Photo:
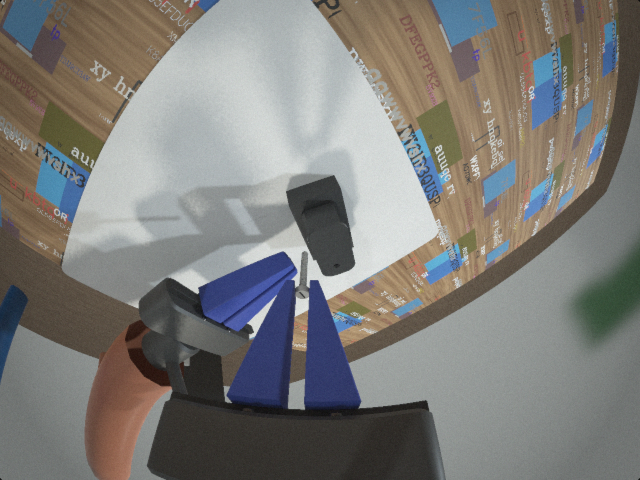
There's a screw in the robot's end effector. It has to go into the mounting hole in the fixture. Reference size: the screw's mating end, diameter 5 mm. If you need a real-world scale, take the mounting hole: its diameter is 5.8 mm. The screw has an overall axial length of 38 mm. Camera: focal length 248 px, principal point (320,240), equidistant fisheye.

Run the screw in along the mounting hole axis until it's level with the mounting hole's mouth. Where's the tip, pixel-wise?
(304,252)
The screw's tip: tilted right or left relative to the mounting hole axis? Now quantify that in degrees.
11° right
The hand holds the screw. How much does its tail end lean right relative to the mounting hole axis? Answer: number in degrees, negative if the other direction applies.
-11
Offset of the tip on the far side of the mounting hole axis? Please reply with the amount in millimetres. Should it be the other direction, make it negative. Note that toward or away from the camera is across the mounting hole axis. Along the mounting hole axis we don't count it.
-28.7
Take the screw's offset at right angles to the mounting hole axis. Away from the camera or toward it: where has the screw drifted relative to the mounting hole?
Toward it
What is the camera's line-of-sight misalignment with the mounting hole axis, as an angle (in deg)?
56
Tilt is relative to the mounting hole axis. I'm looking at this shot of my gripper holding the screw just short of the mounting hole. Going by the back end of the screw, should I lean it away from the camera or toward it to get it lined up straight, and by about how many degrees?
Away from the camera, 12°
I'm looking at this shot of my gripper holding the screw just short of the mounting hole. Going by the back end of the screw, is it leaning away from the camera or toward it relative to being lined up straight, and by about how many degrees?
Toward the camera, 12°
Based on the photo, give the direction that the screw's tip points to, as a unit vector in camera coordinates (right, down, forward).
[0.00, -0.63, 0.78]
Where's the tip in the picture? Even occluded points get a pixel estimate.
(305,253)
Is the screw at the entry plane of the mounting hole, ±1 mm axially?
yes
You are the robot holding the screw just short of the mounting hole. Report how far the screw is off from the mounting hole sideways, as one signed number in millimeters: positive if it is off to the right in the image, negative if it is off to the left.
-20.6 mm
